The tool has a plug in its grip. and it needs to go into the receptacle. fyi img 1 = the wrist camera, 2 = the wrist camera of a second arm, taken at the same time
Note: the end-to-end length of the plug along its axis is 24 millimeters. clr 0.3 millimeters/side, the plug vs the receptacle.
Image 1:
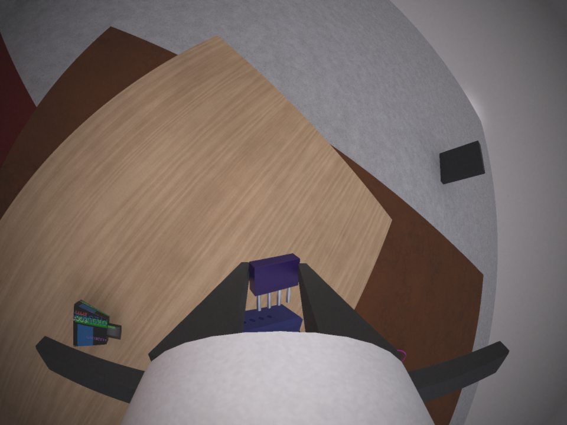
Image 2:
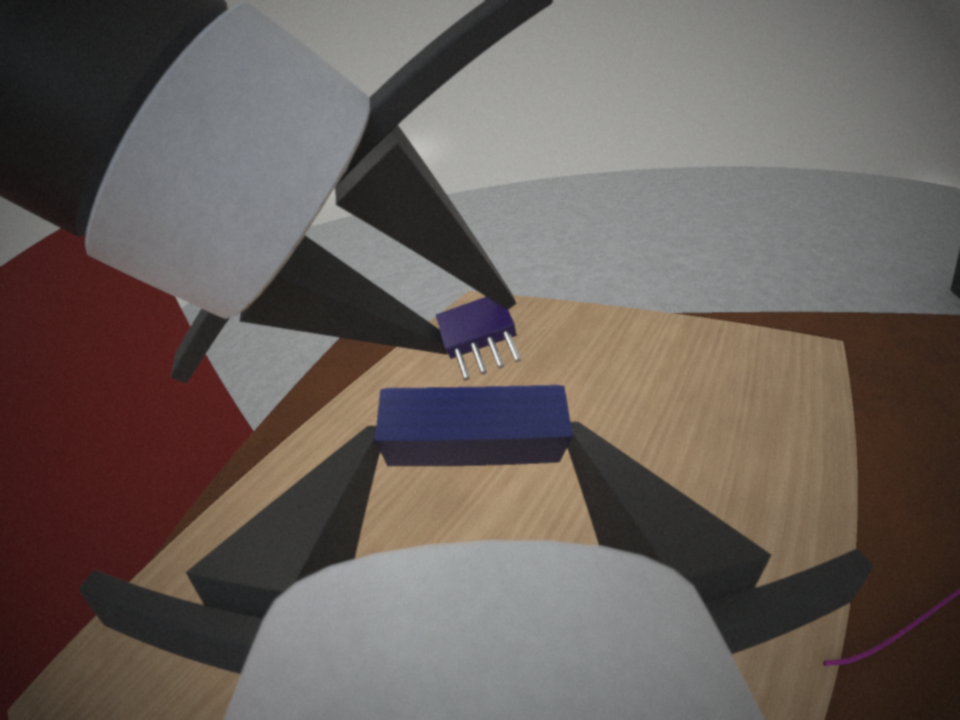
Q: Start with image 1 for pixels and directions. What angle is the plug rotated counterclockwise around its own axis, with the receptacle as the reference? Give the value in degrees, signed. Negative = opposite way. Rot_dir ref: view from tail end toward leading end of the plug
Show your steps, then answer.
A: Across its leading end, its midline runs from (257, 310) to (289, 301)
Matched to the receptacle, that would run from (259, 312) to (287, 299)
So it's rolled about 12° clockwise
=> -12

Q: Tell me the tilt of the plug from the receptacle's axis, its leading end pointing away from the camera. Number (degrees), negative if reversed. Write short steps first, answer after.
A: If it were straight, the plug would be seen about 63° from end-on
It's seen about 53° from end-on
Its tail end leans 63 - 53 = 10° towards the camera, so its leading end points away from the camera
=> 10

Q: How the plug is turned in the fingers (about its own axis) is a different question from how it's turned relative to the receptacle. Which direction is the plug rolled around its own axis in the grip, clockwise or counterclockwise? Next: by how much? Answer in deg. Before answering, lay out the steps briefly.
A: Across its leading end, its midline runs from (257, 310) to (289, 301)
Square in the fingers, that would run from (255, 305) to (292, 305)
So it's rolled about 27° counterclockwise
=> Counterclockwise, 27°

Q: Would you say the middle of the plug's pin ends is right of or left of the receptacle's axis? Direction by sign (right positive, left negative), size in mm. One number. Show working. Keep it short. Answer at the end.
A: Leading end at (273, 305), receptacle at (256, 318)
Gap along the axis ≈ 7.8 mm
Pushed straight in, it lands at (270, 319)
Its miss has a component of 13.3 px right
Scale that way ≈ 2.11 px/mm
Offset = 13.3 / 2.11 = 6.3 mm
=> 6.3

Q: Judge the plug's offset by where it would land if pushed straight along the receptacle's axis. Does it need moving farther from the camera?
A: No.

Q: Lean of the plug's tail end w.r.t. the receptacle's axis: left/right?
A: Left

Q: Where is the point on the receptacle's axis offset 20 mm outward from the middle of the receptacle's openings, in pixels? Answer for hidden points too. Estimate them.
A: (265, 281)

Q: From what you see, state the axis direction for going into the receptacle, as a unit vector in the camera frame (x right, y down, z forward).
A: [-0.22, 0.97, 0.10]

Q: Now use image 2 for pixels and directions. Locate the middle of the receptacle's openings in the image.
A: (470, 399)

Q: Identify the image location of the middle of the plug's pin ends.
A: (492, 369)

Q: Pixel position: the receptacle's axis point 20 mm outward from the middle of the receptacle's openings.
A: (469, 342)

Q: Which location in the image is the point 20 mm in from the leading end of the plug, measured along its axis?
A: (473, 318)

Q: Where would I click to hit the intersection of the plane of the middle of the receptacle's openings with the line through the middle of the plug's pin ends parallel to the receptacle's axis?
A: (493, 393)
